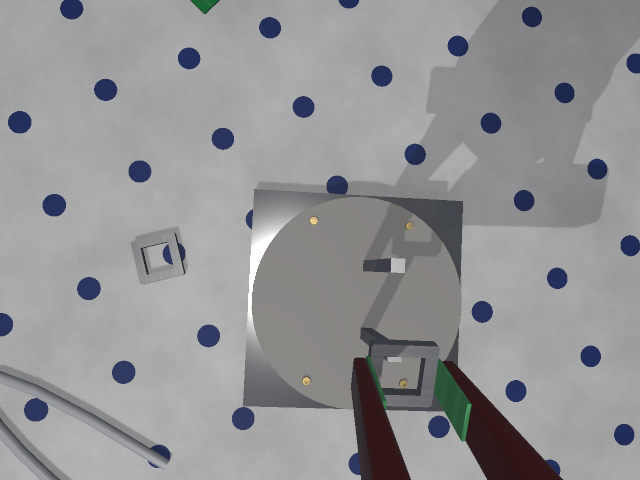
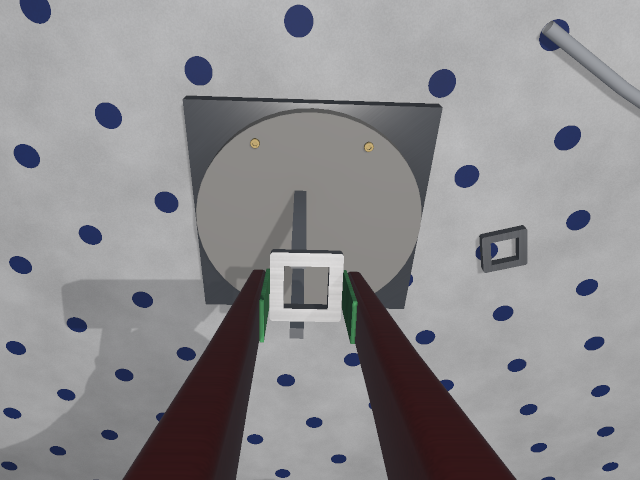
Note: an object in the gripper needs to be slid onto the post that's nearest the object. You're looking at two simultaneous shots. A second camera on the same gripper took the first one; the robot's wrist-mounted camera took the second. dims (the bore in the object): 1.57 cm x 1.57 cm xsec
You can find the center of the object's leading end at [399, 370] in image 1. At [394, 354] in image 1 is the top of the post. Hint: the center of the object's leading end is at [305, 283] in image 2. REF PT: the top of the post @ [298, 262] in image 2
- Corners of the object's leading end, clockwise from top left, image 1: [369, 338], [436, 341], [427, 400], [363, 398]
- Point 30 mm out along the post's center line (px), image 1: [416, 371]
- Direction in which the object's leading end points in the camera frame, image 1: [-0.04, -0.25, 0.97]
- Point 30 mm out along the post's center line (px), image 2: [297, 311]
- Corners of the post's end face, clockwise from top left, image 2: [290, 255], [306, 255], [306, 268], [290, 268]
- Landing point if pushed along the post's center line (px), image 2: [305, 256]
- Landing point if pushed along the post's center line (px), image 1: [387, 360]
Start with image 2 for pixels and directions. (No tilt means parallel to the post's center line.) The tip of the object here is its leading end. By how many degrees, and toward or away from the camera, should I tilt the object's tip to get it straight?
17 degrees, toward the camera.
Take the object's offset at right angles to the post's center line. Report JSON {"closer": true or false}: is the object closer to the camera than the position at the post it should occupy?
{"closer": true}
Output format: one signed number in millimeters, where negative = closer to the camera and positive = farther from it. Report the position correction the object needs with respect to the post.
2.5
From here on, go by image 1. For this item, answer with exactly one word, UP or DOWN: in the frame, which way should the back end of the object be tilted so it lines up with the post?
UP
